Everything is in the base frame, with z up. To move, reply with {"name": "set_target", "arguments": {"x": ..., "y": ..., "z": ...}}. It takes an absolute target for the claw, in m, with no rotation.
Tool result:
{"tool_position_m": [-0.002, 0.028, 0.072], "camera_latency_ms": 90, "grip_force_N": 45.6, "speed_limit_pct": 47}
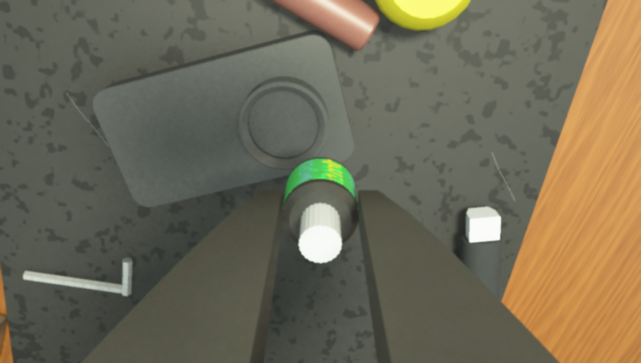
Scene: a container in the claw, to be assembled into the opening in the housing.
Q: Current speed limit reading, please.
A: 47%
